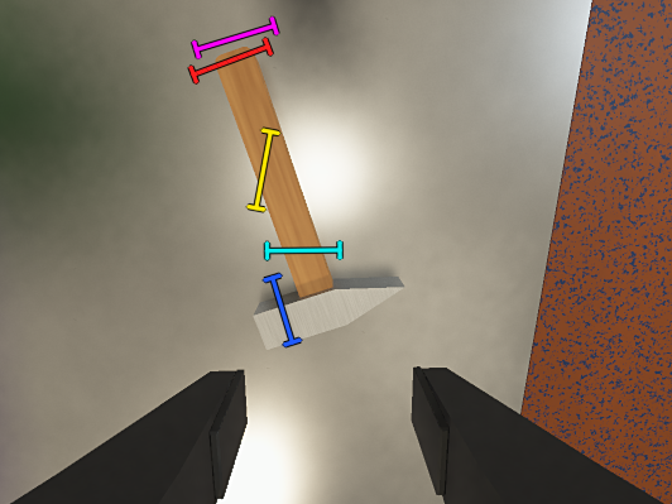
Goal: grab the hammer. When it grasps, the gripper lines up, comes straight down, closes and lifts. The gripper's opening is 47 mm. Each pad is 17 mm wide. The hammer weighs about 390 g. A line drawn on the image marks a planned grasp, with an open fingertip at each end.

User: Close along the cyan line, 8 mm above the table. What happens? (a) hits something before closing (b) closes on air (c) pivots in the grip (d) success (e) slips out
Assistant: d
